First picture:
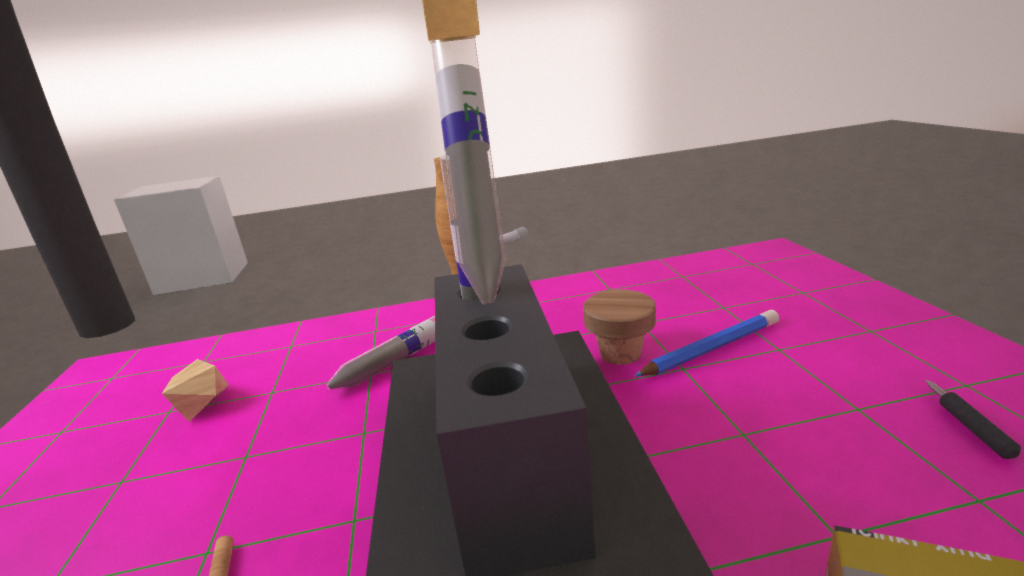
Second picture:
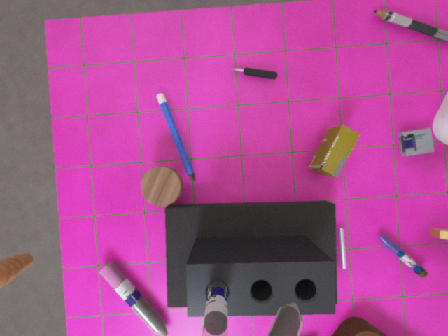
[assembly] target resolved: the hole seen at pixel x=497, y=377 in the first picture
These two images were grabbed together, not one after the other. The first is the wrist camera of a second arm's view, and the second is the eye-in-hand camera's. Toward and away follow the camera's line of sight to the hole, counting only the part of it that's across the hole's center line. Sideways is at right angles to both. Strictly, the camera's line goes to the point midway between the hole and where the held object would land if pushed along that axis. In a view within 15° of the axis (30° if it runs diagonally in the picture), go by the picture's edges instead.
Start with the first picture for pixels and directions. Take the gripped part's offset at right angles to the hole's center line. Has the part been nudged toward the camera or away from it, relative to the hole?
Away from it

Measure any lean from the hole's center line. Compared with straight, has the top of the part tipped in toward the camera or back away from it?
It has tipped 30 degrees back away from the camera.

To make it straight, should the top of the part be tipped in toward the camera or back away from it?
It should be tipped 30 degrees in toward the camera.
